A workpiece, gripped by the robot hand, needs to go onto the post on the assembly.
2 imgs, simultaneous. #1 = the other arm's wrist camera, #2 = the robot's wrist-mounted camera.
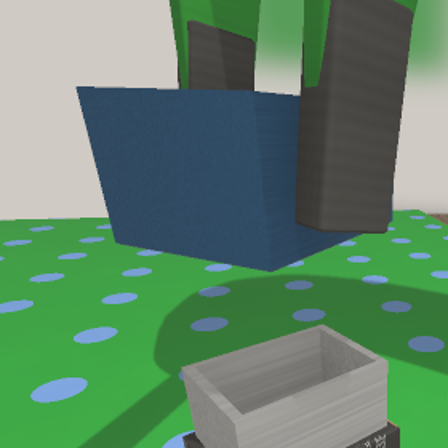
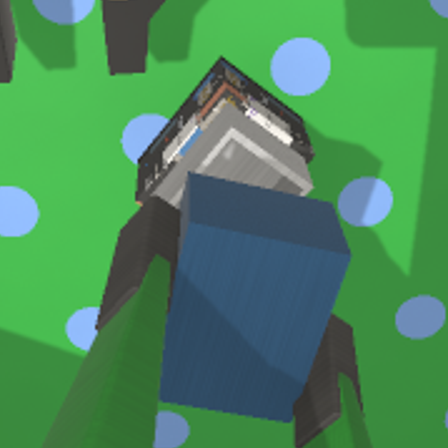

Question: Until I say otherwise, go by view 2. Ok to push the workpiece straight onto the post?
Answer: Not yet. Twist the workpiece 23.8° clockwise, as seen from its back end. Then push it straight on.

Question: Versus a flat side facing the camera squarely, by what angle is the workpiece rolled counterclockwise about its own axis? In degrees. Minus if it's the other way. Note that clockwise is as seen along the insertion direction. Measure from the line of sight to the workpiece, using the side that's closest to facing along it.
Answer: -20.6

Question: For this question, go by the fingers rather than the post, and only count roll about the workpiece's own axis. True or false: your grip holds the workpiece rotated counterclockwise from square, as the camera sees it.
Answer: True

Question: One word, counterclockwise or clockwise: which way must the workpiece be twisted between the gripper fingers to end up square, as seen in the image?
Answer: clockwise

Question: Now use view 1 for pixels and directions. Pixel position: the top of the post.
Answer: [287, 363]

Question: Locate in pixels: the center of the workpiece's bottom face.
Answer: [273, 231]

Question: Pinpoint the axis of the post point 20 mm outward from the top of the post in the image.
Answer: [279, 284]

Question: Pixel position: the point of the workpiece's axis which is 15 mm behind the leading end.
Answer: [265, 154]

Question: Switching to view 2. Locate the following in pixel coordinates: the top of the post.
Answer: [228, 209]

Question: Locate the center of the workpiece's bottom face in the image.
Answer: [236, 269]

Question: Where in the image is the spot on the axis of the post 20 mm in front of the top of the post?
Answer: [232, 245]

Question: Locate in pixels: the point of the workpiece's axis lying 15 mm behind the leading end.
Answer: [240, 304]

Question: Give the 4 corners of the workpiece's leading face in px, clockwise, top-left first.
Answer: [188, 170], [332, 202], [279, 356], [146, 332]

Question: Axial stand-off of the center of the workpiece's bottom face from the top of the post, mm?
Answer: 31 mm

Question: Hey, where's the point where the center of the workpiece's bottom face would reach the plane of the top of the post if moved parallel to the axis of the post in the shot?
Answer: [229, 209]

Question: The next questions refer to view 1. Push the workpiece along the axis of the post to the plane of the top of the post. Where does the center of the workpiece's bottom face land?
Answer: [286, 364]
